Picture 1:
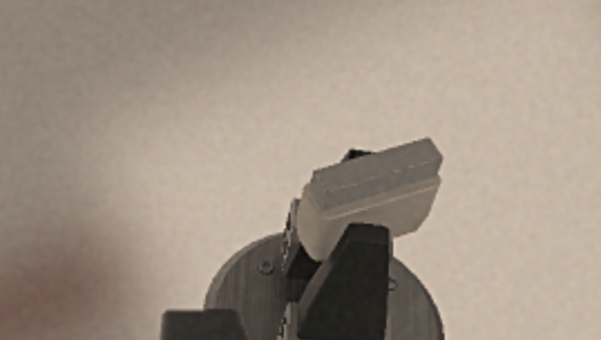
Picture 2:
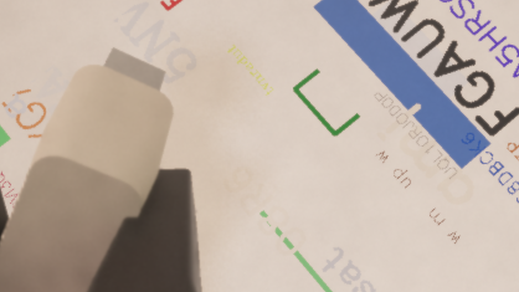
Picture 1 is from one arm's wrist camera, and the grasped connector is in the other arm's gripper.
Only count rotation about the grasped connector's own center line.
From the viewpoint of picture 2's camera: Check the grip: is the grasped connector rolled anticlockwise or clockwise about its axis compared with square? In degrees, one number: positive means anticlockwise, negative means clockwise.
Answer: -29
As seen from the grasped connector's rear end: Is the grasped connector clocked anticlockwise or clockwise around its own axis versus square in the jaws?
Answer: clockwise
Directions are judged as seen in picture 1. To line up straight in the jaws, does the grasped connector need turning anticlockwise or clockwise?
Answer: clockwise
